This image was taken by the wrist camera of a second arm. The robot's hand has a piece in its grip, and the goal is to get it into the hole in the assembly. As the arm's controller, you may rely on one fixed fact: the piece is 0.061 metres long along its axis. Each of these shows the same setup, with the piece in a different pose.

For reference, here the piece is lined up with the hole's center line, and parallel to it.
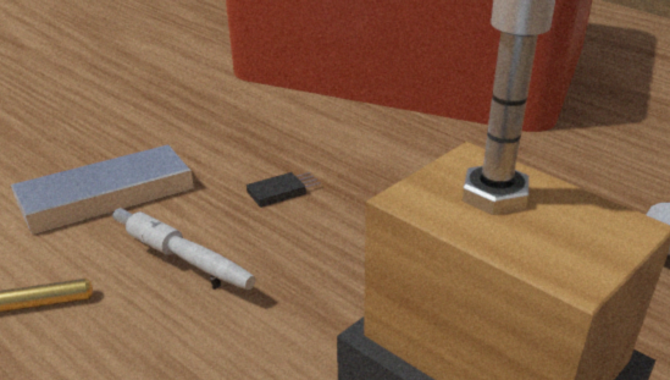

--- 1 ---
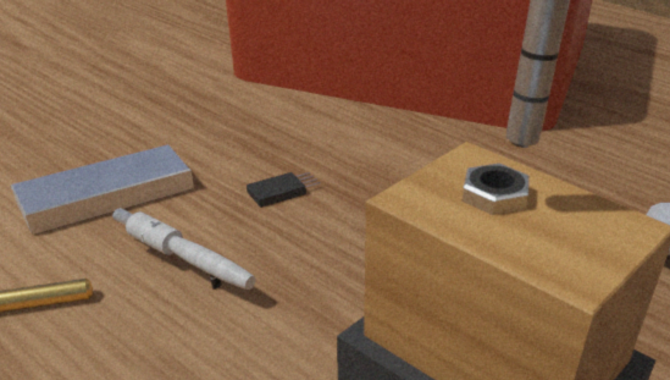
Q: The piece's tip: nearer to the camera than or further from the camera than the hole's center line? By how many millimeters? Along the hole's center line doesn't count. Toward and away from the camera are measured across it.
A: nearer, 1.9 mm
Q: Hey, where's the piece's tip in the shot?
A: (521, 142)

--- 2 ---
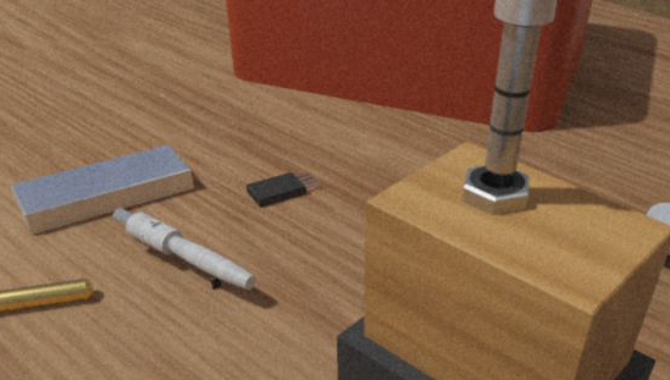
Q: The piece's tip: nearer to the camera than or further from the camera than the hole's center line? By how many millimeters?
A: further, 0.2 mm
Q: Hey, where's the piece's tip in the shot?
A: (500, 169)

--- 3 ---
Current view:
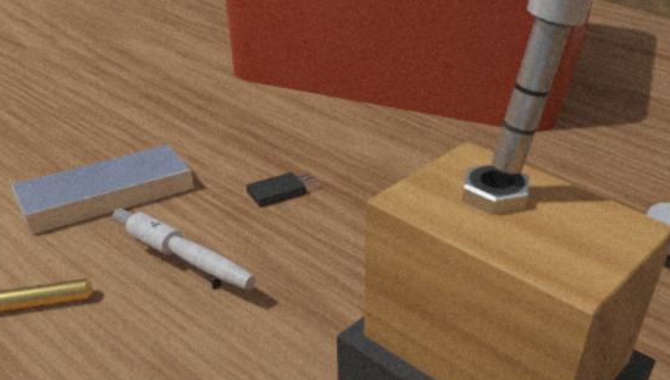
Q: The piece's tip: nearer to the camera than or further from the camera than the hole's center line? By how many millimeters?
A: further, 0.7 mm
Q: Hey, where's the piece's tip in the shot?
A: (505, 170)

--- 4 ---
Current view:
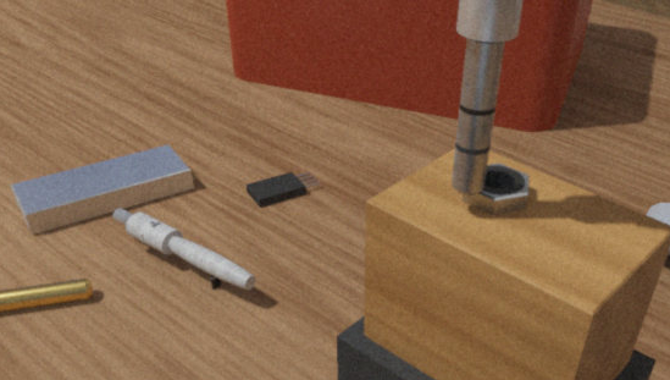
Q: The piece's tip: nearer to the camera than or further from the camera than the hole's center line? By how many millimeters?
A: nearer, 6.5 mm
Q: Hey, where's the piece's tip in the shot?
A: (467, 189)

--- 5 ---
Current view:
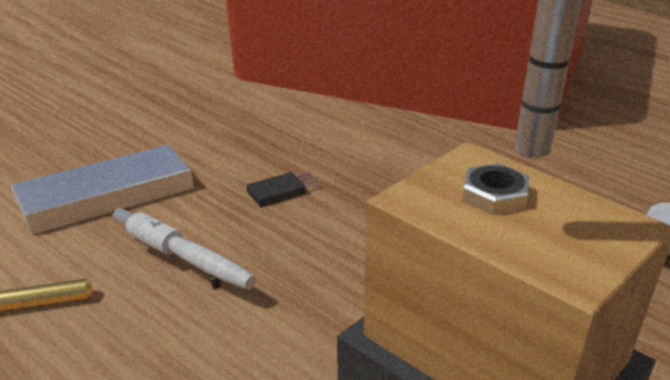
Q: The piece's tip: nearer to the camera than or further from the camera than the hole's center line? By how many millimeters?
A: nearer, 10.8 mm
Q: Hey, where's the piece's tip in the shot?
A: (531, 153)
